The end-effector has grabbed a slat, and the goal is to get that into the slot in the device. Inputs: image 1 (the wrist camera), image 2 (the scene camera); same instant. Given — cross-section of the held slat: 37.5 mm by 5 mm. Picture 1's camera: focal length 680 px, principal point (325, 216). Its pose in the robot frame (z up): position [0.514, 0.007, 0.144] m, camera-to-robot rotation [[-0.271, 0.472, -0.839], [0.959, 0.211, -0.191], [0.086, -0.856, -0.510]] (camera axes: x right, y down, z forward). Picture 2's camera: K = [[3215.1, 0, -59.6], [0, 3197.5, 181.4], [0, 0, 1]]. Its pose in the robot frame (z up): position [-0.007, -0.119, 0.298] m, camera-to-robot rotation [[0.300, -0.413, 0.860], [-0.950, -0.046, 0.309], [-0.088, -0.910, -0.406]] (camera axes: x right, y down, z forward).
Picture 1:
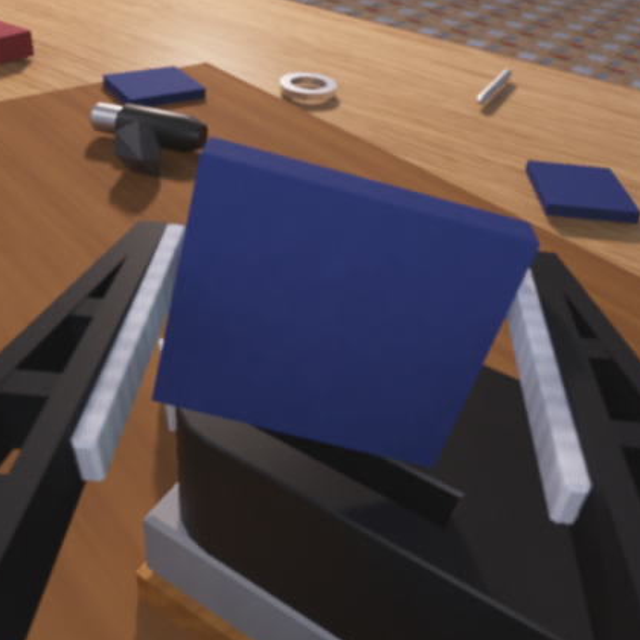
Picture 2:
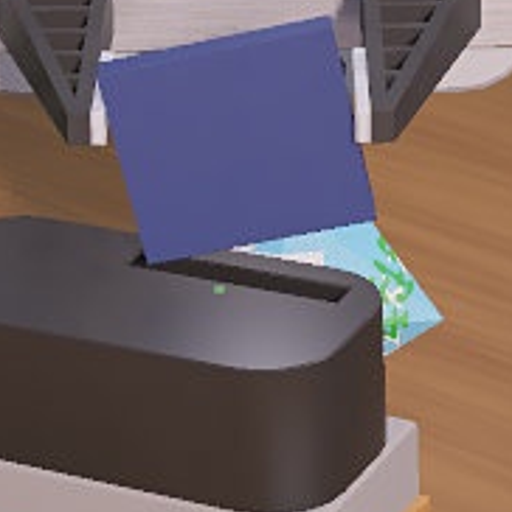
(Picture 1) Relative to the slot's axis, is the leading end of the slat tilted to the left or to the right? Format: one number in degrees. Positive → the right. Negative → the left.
-10
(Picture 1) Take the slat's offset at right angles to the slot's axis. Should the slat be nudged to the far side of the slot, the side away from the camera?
Yes
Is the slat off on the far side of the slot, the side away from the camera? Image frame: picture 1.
No
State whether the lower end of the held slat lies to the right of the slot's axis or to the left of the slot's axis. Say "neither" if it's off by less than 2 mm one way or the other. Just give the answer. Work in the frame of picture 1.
Left
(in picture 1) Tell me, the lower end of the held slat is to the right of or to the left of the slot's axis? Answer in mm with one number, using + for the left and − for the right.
4.3
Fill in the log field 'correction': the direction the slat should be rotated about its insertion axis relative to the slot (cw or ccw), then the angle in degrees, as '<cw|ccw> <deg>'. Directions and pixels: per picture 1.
cw 26
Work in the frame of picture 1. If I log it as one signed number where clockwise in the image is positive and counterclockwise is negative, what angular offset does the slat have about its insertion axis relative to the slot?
-26°
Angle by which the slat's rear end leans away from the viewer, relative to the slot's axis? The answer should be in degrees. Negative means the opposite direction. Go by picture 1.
4
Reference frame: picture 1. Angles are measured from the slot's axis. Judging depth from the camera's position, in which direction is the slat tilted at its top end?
Away from the camera's position
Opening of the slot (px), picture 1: (325, 443)
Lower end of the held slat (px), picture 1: (295, 422)
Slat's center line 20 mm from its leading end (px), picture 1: (336, 301)
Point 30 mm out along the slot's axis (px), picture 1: (347, 267)
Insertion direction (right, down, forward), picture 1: [-0.09, 0.86, 0.51]
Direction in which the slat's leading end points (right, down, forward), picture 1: [-0.26, 0.86, 0.45]
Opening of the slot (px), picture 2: (236, 275)
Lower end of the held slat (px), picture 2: (261, 236)
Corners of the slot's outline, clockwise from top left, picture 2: (125, 263), (141, 250), (350, 287), (335, 301)
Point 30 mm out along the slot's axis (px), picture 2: (226, 106)
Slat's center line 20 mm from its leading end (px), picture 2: (234, 129)
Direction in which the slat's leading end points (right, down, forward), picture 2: [0.26, 0.86, 0.44]
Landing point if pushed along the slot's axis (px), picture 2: (263, 268)
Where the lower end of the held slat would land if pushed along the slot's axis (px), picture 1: (292, 452)
